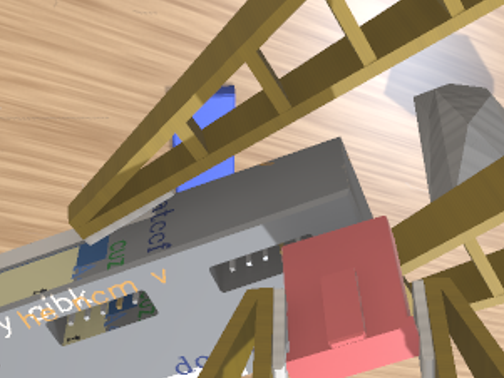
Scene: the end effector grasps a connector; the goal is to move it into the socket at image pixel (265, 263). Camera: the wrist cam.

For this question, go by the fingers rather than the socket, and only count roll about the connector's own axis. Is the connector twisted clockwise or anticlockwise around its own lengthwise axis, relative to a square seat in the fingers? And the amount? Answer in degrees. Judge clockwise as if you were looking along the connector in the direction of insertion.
Anticlockwise, 15 deg
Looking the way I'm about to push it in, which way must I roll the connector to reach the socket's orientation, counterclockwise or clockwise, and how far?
Counterclockwise, 2°.
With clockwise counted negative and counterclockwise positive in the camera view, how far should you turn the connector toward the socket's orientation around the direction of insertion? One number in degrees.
+2°
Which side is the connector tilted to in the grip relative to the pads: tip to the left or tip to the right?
Left
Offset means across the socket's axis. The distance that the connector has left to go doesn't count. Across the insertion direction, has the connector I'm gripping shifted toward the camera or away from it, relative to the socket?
It has shifted toward the camera.
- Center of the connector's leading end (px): (338, 242)
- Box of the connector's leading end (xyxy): [280, 213, 394, 270]
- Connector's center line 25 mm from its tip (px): (352, 342)
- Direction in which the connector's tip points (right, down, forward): [-0.12, -0.64, 0.76]
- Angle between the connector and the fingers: 3 deg
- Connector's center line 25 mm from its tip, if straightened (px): (352, 342)
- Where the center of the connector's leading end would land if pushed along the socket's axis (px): (337, 237)
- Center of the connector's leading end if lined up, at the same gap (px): (266, 269)
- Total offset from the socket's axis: 13 mm
